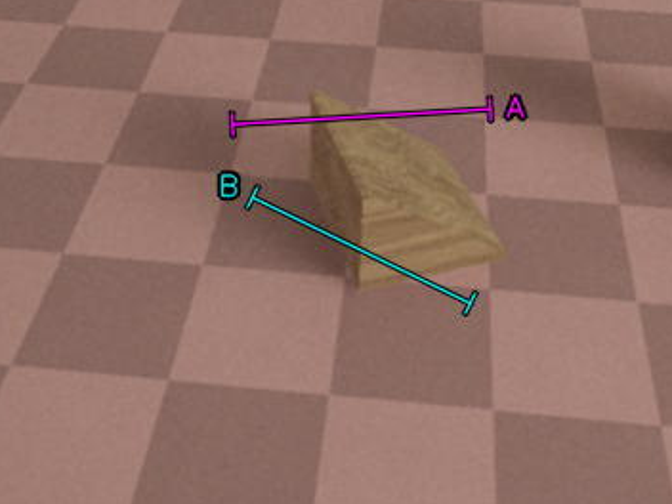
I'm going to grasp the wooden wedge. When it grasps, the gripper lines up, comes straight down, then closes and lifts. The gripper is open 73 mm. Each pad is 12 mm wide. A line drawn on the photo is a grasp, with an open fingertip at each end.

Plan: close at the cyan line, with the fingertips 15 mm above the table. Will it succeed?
No.
